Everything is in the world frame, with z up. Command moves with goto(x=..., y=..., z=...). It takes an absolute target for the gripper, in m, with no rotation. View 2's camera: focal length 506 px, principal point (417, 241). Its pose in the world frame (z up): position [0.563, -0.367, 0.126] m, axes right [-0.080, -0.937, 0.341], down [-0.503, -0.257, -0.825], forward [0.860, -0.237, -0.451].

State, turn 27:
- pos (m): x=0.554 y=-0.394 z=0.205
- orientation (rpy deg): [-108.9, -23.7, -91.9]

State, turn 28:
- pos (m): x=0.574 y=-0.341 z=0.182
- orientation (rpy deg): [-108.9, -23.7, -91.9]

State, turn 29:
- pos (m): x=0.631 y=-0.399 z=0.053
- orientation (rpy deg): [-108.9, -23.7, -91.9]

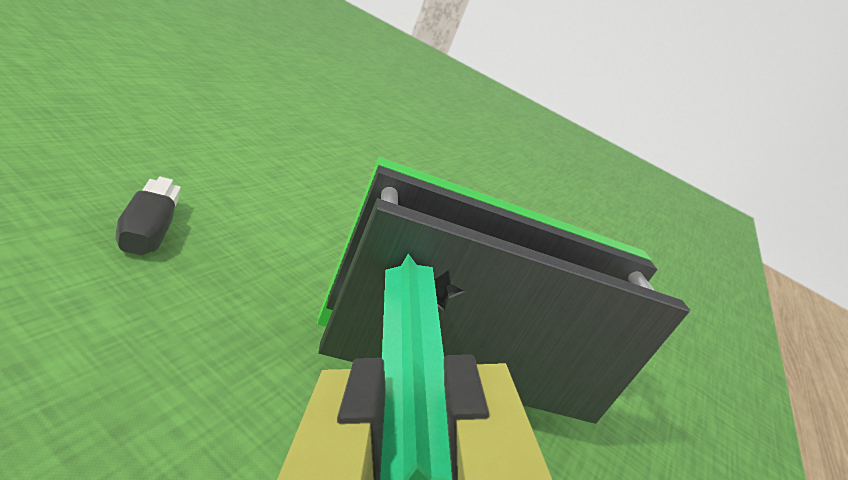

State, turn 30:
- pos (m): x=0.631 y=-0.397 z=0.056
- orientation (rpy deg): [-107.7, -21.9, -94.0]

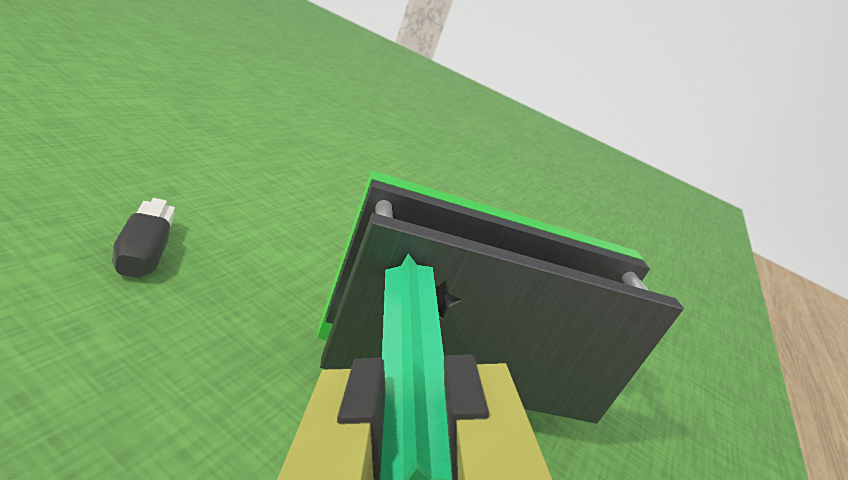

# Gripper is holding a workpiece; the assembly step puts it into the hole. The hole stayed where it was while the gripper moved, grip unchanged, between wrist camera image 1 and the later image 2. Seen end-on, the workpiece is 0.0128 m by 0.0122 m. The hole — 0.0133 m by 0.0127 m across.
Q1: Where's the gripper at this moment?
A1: x=0.631 y=-0.397 z=0.056
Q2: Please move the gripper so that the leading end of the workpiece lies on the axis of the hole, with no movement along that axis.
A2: goto(x=0.631, y=-0.408, z=0.048)
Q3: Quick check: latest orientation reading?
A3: [-107.7, -21.9, -94.0]
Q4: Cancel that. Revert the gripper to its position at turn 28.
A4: goto(x=0.574, y=-0.341, z=0.182)
